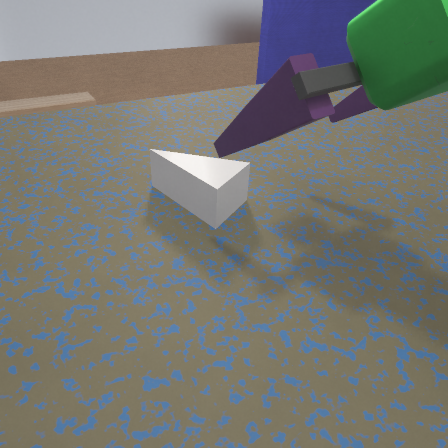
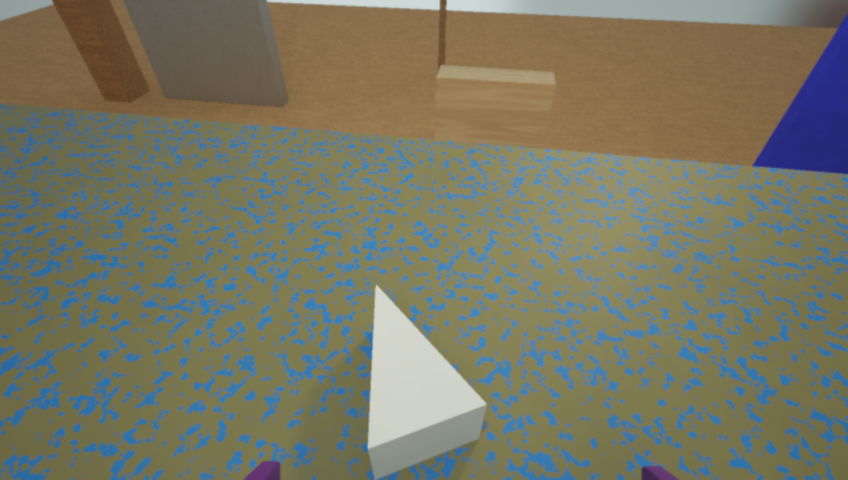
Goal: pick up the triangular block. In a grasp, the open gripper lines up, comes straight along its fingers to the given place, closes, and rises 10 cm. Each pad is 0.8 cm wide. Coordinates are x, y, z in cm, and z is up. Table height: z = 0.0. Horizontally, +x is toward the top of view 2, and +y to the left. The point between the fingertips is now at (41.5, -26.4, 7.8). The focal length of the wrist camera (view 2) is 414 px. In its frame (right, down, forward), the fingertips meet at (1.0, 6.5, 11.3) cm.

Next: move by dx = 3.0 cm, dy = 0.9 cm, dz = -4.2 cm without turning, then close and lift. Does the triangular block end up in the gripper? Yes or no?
No

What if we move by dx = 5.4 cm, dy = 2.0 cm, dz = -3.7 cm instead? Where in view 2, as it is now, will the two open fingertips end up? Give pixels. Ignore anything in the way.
(286, 368) and (515, 370)
